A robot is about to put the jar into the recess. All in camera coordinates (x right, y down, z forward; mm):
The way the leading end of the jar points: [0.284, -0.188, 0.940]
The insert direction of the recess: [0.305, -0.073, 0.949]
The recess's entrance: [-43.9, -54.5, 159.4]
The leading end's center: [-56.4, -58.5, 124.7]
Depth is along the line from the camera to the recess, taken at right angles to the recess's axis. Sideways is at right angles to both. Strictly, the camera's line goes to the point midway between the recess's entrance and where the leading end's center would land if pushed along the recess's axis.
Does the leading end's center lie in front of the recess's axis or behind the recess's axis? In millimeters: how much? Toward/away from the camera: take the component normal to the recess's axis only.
behind, 4.2 mm
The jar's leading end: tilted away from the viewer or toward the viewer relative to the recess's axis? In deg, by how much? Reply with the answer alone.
away, 4°
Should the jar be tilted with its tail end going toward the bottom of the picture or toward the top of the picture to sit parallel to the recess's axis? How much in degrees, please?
up, 5°
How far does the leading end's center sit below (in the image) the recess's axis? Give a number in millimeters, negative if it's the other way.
-5.4
